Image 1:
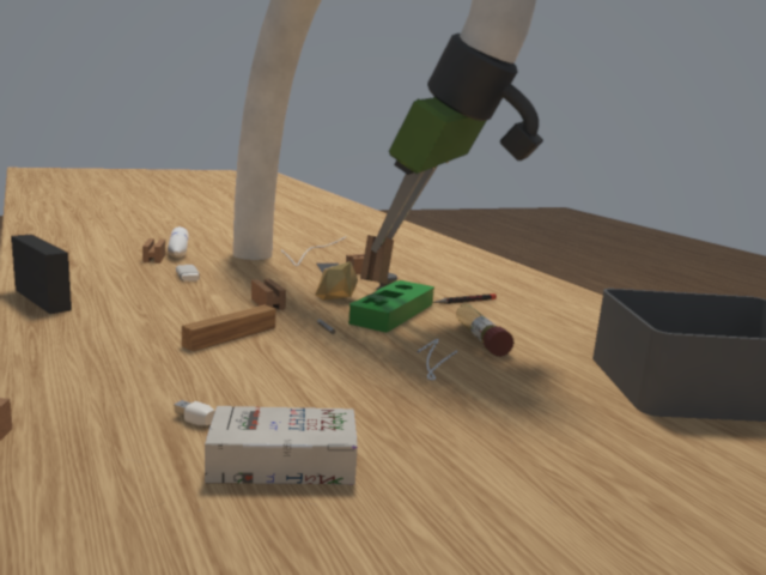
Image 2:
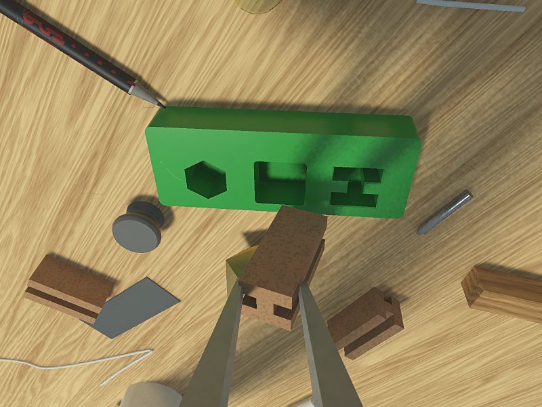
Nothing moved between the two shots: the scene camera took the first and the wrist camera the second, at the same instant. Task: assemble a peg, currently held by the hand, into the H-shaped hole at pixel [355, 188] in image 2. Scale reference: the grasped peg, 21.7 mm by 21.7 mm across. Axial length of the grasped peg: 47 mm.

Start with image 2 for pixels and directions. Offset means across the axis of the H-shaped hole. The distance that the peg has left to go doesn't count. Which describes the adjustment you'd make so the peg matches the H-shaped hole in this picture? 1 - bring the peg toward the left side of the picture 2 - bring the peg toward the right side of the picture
2
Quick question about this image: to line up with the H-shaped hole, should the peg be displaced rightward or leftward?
It should be displaced rightward.
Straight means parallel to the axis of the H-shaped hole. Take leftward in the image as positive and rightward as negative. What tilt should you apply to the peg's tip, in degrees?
16.7°
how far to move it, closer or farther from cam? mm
closer, 12.0 mm
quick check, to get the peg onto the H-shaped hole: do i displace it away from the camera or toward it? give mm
toward the camera, 12.0 mm
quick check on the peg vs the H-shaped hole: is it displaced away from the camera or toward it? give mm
away from the camera, 12.0 mm
